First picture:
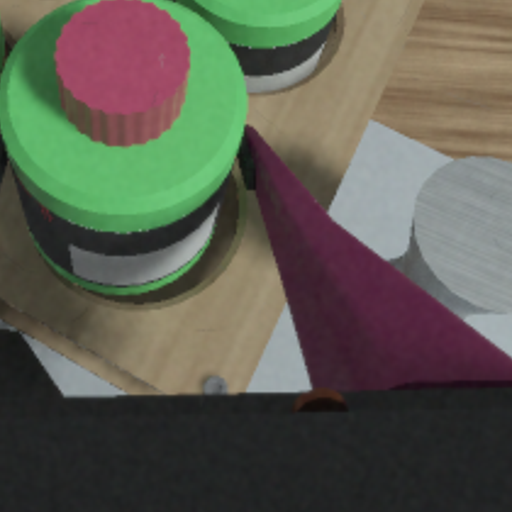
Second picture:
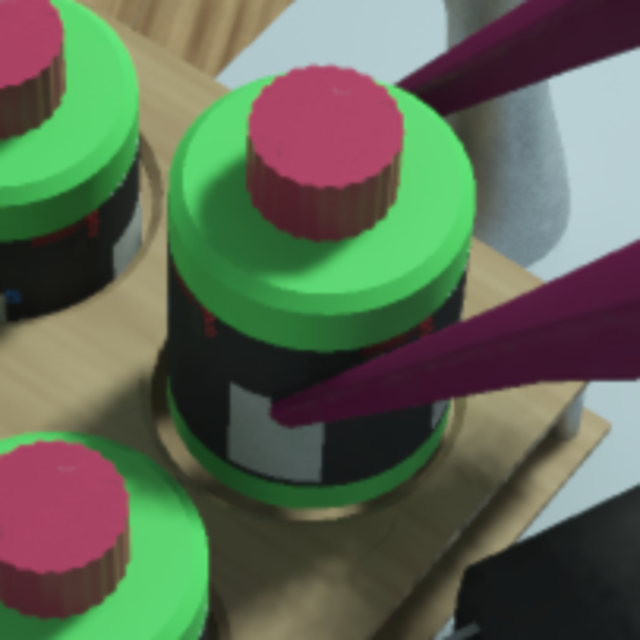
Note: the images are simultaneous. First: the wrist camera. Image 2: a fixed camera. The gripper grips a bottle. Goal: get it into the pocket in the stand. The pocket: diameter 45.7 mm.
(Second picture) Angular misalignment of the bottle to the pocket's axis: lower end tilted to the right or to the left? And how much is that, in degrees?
0°

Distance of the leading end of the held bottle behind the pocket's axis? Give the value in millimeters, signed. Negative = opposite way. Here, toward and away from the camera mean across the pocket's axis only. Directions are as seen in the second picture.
-3.5

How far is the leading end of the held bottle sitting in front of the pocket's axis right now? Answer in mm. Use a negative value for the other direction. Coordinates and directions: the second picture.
+3.5

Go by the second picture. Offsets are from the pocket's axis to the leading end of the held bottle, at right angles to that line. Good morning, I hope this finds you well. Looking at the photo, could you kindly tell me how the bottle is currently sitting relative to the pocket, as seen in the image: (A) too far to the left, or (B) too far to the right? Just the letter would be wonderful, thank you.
B

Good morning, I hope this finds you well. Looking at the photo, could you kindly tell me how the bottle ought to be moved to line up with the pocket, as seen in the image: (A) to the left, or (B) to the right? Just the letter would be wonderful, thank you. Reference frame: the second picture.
A
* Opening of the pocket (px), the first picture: [137, 199]
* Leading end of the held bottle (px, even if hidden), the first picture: [121, 200]
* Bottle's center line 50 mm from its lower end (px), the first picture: [122, 96]
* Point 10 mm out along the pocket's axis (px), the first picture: [137, 182]
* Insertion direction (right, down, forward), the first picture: [-0.01, 0.50, 0.86]
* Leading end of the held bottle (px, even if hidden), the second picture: [309, 397]
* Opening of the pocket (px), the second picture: [303, 386]
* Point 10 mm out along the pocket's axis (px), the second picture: [305, 348]
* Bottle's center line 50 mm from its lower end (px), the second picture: [321, 191]
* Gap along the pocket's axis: 2.5 mm
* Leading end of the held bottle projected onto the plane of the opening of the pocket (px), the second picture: [308, 406]
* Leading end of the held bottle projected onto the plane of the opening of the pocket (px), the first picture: [122, 205]
